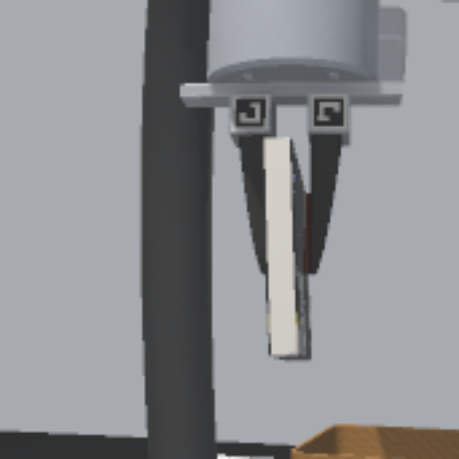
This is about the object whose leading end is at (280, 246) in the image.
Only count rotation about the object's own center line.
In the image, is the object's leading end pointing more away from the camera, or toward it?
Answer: toward
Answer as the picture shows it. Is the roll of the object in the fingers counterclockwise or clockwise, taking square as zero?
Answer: counterclockwise
